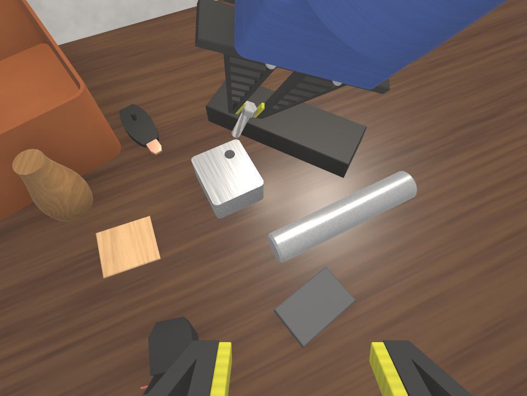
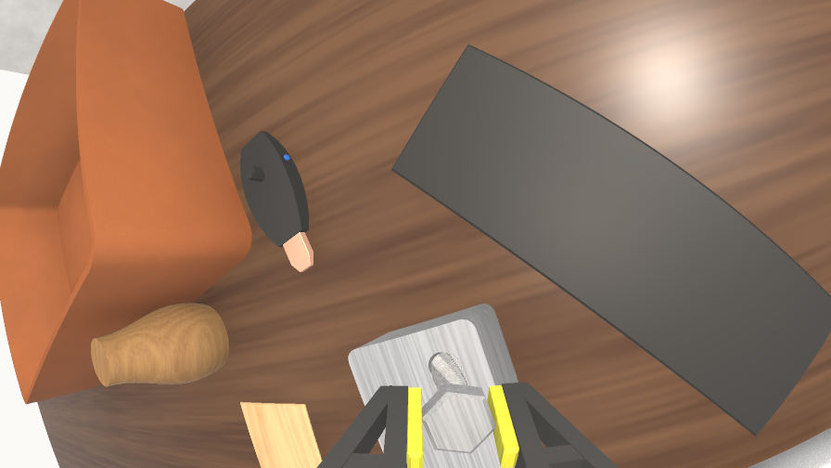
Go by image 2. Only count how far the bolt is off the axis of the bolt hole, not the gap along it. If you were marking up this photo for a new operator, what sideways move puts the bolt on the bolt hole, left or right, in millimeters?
Left, 5.6 mm

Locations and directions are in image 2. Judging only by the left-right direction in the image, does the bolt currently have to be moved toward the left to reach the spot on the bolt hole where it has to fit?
Yes

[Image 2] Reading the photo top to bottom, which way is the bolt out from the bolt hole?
Toward the top

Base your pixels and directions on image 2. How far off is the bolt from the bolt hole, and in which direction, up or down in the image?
5.7 mm up

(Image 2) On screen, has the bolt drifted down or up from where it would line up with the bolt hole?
Up

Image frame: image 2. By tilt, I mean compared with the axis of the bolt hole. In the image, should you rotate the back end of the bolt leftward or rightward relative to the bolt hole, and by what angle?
Leftward, 23°

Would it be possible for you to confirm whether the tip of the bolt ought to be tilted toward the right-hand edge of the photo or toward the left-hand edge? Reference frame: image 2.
It ought to be tilted toward the right-hand edge.

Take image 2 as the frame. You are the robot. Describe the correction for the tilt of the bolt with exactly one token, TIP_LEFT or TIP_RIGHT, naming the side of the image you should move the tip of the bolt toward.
TIP_RIGHT
